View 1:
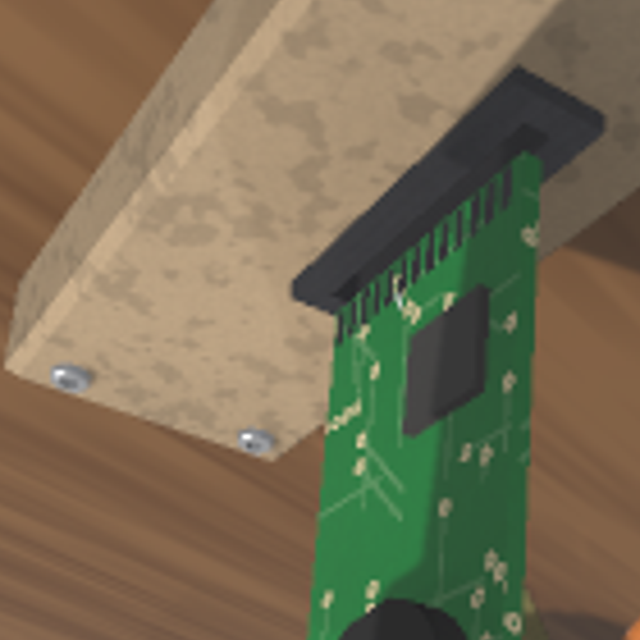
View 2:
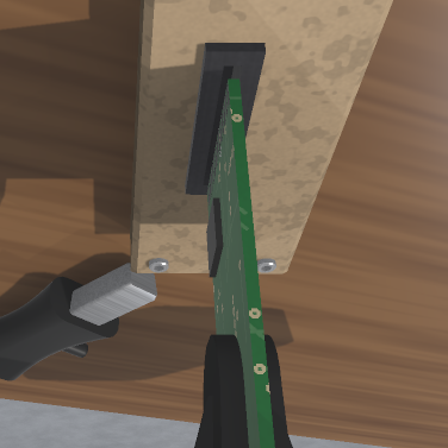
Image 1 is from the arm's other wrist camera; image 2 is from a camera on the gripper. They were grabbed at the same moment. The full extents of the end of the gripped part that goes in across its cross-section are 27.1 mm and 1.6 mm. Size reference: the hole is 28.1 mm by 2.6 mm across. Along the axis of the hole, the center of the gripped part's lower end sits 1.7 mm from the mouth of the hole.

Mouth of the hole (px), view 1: (430, 224)
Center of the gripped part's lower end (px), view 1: (429, 242)
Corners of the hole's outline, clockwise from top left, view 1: (330, 295), (524, 122), (552, 137), (355, 305)
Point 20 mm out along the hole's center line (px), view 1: (415, 444)
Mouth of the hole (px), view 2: (220, 131)
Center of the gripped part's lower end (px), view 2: (221, 140)
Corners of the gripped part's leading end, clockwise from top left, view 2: (227, 78), (239, 78), (216, 191), (206, 191)
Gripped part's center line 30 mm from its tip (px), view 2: (235, 315)
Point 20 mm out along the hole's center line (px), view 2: (229, 242)
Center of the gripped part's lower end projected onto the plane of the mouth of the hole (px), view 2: (220, 131)
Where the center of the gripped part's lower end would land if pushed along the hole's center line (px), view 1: (430, 224)

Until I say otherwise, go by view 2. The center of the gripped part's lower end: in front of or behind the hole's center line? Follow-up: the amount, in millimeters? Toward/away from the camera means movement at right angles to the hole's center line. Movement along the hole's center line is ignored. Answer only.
0 mm

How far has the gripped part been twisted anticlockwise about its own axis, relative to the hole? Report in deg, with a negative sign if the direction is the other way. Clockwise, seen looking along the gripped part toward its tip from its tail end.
0
